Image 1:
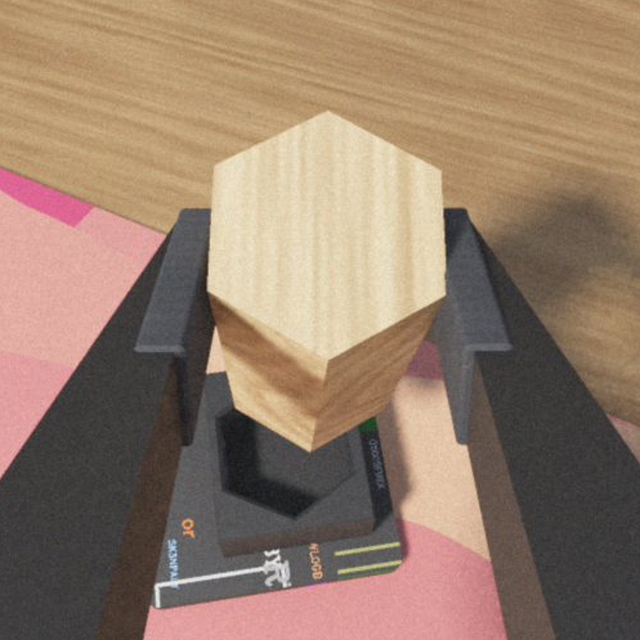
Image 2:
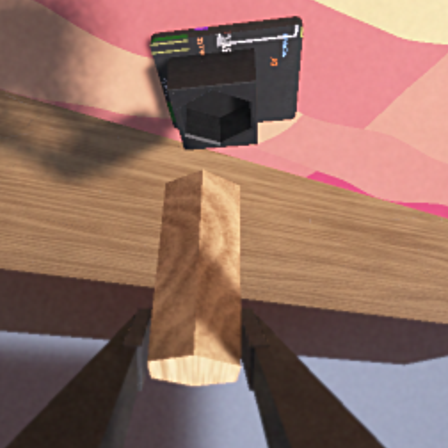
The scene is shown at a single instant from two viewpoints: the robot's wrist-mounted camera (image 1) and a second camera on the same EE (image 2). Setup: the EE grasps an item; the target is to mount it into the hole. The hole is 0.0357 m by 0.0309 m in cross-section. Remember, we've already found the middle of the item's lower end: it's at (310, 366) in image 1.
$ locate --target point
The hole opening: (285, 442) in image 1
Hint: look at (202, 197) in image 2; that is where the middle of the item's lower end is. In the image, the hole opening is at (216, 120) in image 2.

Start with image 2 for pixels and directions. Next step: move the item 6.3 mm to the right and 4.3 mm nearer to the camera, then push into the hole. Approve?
Not yet. Swing the item's back end 8° further from the camera, pivoting on its tip. Roll it 9° anticlockwise, as seen from its back end. Then make that move, and guide it straight in.
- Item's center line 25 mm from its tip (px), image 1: (314, 333)
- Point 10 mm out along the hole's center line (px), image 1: (284, 429)
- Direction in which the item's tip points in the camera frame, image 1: [-0.05, 0.37, 0.93]
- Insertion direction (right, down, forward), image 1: [-0.01, 0.50, 0.87]
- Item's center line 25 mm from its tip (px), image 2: (199, 246)
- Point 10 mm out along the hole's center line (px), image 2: (216, 138)
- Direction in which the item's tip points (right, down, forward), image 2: [0.04, -0.86, 0.52]
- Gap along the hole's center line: 38.0 mm
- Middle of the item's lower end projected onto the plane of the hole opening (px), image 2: (202, 126)
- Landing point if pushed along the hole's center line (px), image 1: (311, 425)

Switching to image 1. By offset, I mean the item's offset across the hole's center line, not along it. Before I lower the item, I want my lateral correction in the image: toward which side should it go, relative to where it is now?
The left.

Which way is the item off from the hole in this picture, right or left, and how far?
Right, 6.4 mm
